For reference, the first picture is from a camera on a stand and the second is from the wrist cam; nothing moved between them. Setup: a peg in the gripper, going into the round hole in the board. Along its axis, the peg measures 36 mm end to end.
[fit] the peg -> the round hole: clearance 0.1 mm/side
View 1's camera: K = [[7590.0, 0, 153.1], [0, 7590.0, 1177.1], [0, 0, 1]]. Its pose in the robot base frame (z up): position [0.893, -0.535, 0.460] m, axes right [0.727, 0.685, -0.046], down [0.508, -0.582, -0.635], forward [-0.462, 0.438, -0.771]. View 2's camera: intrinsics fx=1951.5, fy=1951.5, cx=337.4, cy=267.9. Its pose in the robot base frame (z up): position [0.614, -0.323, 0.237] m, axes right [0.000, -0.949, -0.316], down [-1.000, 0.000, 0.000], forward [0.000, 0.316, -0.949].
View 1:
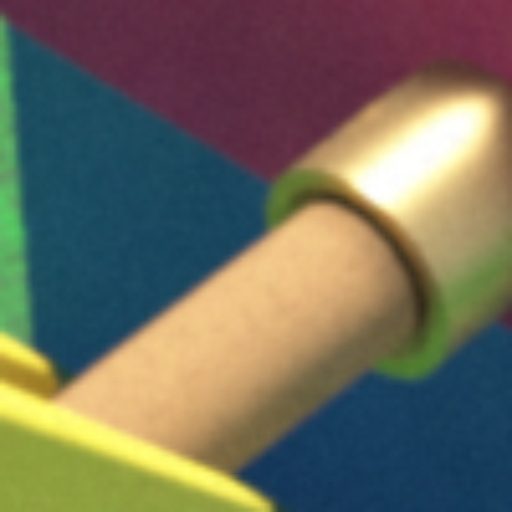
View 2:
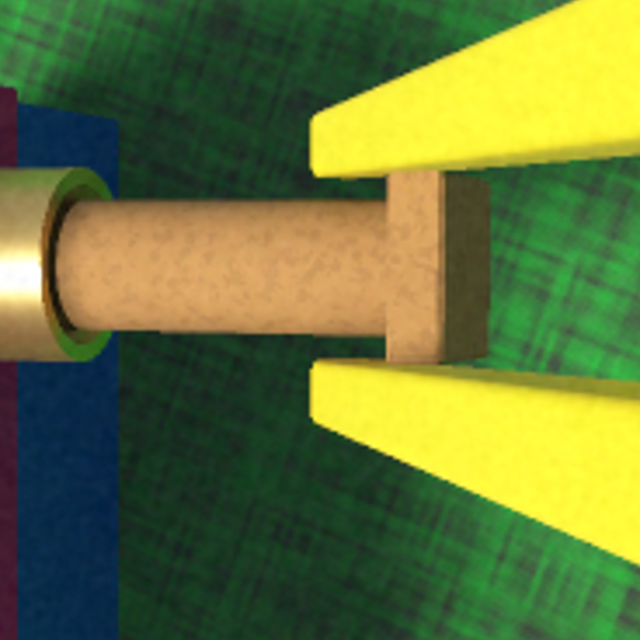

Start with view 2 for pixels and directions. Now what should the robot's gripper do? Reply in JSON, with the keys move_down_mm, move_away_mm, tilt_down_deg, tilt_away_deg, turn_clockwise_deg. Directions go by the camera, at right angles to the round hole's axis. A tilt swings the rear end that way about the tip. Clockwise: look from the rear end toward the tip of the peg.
{"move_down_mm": 0.0, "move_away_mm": 0.0, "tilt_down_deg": -1, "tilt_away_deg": 0, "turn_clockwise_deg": 0}
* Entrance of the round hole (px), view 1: (356, 273)
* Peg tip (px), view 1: (354, 275)
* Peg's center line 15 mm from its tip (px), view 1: (212, 383)
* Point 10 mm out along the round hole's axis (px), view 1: (263, 347)
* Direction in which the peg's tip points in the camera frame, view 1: [0.69, -0.57, 0.44]
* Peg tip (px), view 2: (85, 264)
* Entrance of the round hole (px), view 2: (83, 264)
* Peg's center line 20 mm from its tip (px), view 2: (289, 266)
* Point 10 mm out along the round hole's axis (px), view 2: (184, 264)
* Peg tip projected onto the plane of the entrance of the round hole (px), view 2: (83, 264)
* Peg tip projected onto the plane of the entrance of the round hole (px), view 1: (356, 273)
